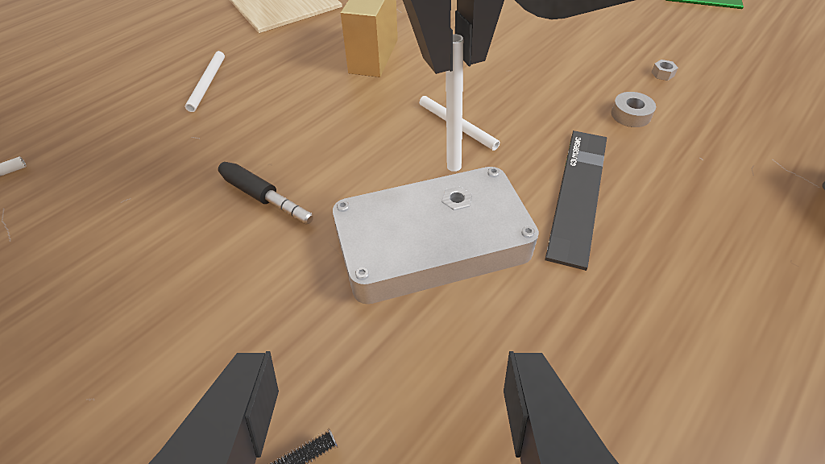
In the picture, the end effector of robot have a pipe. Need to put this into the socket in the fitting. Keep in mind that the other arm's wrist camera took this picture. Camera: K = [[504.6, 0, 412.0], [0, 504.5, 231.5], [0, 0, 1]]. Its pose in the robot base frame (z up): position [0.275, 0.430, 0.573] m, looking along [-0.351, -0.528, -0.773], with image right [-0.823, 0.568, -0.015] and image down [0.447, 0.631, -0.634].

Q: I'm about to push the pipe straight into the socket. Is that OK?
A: No. Swing the pipe's upper end 3 deg right, pivoting on its tip. Move the pipe 0.0024 m right and 0.0039 m to the far side. Then push it straight in.
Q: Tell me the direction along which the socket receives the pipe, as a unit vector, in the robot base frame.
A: [0.00, 0.00, -1.00]
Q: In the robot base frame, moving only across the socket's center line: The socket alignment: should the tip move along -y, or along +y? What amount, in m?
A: 0.0014 m -y
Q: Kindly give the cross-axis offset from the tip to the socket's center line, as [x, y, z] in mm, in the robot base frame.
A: [-4.3, -1.4, 0.0]
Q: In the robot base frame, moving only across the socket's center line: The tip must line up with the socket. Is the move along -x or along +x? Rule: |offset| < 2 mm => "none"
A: -x
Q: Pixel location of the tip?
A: (454, 166)
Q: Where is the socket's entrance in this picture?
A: (457, 196)
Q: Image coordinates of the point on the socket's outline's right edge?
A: (464, 197)
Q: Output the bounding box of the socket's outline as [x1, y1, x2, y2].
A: [449, 191, 464, 202]
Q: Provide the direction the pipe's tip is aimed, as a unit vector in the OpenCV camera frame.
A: [0.06, 0.66, 0.75]
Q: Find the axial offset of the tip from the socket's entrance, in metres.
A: 0.0236
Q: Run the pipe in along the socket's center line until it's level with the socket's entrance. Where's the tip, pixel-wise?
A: (451, 202)
